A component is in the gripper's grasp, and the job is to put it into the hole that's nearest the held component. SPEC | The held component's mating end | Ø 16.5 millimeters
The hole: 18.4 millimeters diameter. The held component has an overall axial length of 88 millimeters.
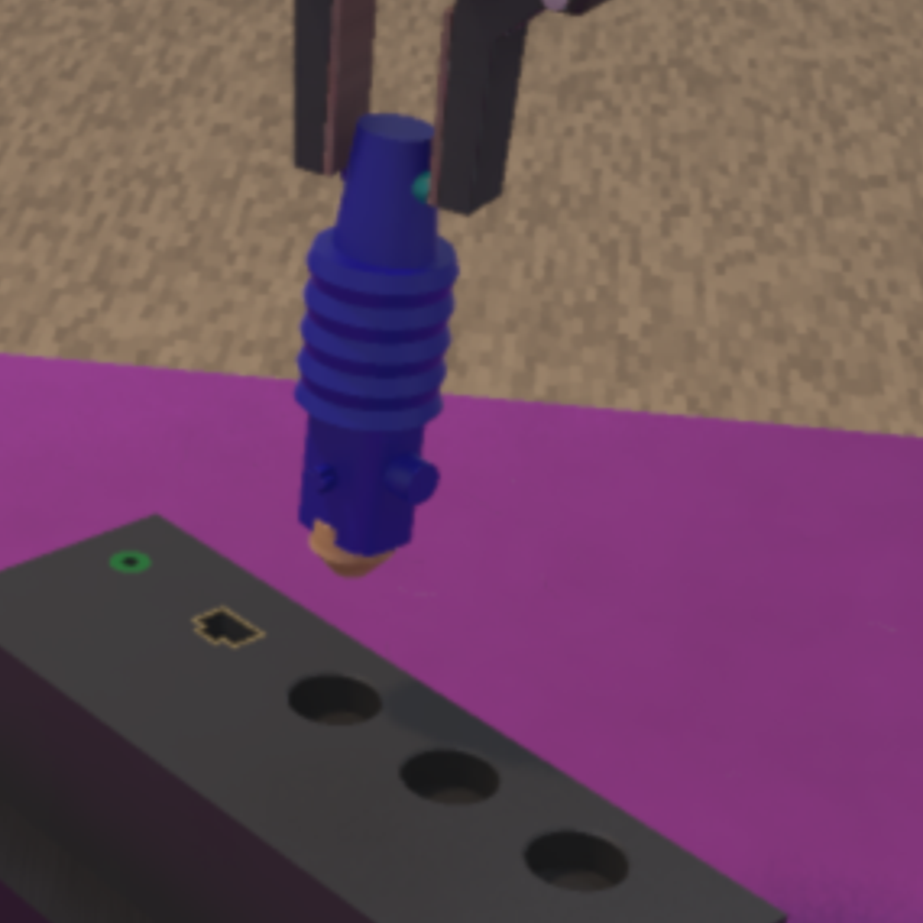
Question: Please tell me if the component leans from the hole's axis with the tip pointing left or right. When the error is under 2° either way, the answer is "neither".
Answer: neither
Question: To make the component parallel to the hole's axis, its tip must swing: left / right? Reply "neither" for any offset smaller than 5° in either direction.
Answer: neither
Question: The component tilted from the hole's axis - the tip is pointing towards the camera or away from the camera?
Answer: Towards
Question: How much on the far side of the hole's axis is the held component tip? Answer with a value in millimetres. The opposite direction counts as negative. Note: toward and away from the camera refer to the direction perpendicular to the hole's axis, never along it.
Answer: 1.7
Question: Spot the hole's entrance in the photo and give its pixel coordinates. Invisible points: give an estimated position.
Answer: (334,697)
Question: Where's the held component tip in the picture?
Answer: (350,569)
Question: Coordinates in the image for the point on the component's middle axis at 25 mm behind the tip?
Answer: (362,451)
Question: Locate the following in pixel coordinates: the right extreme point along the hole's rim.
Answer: (381,701)
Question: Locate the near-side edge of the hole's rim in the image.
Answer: (332,723)
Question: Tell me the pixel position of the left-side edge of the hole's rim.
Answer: (288,694)
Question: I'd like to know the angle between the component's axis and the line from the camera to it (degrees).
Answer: 62
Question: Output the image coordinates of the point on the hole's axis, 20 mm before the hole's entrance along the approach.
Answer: (341,610)
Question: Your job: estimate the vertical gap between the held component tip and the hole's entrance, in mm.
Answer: 28.4
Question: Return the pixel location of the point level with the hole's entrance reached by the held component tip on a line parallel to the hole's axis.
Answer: (340,693)
